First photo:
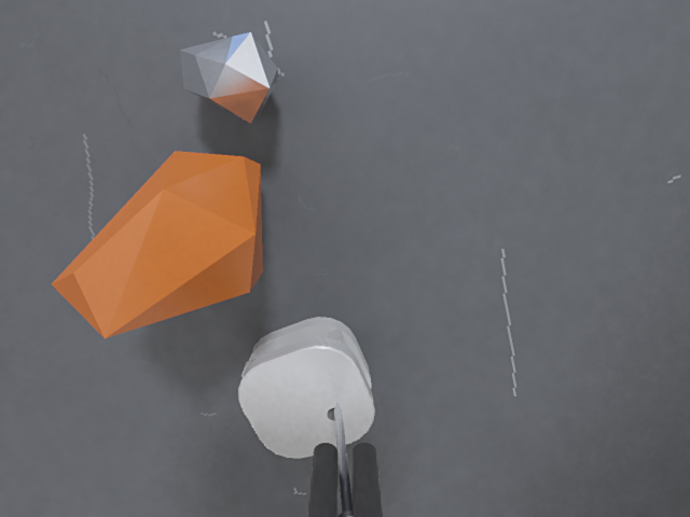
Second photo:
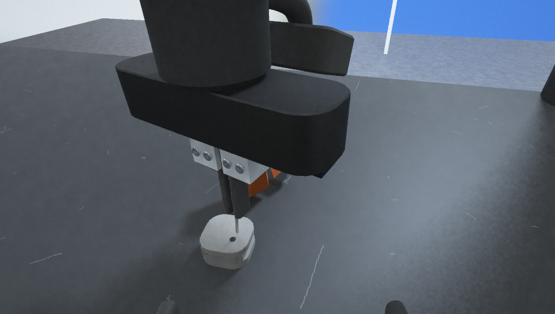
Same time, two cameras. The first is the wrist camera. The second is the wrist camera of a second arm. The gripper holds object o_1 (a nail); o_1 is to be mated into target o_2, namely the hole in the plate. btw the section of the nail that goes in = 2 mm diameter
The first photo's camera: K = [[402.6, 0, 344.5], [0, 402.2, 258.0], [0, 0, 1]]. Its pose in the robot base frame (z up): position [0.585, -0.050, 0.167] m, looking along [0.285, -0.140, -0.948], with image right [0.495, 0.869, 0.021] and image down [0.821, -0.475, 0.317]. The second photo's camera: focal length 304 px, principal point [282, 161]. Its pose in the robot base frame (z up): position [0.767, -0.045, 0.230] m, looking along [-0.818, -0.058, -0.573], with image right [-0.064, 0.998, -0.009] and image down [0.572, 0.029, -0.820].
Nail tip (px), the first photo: [337, 402]
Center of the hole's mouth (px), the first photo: [334, 414]
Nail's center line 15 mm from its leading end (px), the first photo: [341, 449]
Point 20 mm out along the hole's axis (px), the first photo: [334, 481]
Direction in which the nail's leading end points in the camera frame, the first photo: [-0.08, -0.31, 0.95]
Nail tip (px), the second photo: [237, 234]
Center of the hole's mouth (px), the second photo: [232, 239]
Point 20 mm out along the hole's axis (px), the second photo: [229, 215]
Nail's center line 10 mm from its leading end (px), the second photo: [236, 223]
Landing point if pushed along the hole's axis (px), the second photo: [237, 235]
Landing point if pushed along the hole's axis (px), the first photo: [337, 401]

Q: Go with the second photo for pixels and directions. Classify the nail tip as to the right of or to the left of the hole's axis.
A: Right

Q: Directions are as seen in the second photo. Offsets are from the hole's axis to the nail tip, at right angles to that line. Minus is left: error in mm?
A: 3.3 mm

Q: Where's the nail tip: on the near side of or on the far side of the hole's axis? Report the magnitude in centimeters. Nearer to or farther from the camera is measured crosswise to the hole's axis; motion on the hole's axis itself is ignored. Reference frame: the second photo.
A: 0.23 cm to the far side

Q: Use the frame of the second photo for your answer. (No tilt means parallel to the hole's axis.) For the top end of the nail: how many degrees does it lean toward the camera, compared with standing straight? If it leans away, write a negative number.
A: +2°

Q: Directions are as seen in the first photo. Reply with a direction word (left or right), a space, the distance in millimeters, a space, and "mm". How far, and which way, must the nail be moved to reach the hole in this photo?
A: left 0.6 mm

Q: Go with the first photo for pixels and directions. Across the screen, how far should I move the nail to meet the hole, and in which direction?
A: 0.6 mm to the left
